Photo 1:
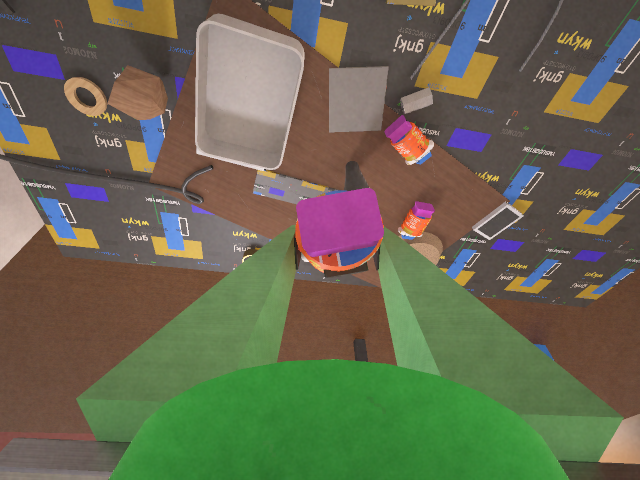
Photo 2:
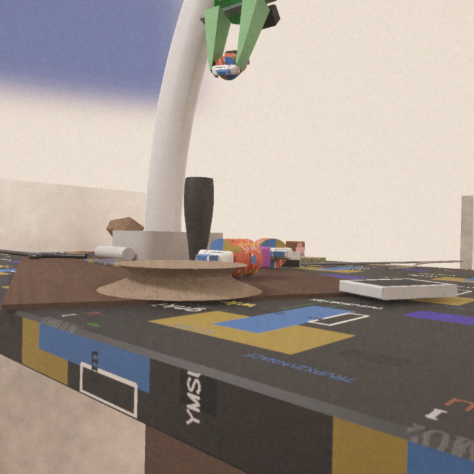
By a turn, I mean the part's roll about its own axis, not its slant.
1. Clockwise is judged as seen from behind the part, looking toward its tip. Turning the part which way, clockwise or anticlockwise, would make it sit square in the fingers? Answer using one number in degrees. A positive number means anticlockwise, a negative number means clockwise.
-11
